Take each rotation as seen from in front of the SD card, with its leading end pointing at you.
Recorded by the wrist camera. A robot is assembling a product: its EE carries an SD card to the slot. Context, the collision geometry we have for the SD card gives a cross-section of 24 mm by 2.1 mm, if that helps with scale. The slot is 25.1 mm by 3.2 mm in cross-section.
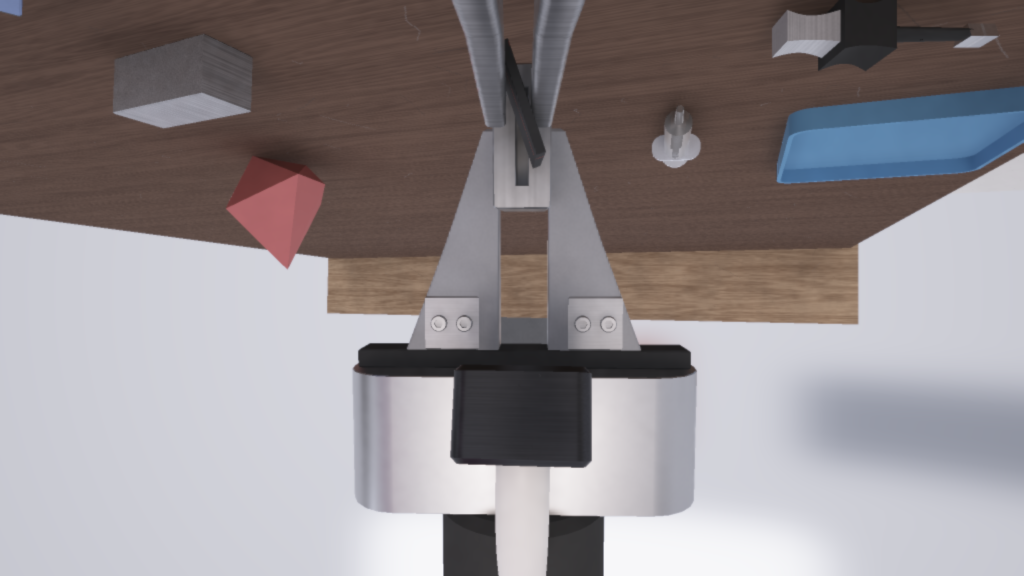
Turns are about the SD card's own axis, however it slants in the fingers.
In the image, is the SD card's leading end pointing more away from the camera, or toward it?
Away
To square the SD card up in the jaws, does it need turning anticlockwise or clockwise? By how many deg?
19° anticlockwise
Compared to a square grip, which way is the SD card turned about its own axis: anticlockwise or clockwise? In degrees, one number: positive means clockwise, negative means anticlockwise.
+19
